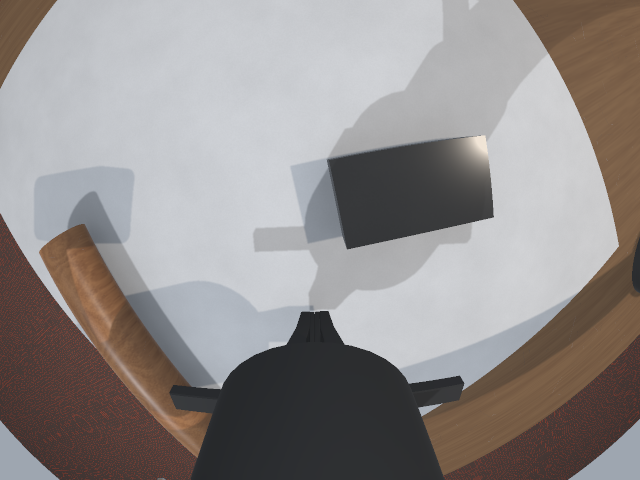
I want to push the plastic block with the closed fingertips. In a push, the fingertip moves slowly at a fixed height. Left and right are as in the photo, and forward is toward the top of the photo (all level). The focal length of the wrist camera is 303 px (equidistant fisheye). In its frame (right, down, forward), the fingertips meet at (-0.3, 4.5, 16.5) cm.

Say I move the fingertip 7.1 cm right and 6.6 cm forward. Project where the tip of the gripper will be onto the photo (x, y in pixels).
(449, 204)

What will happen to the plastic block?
It slides, and turns counterclockwise by about 15° (seen from above).
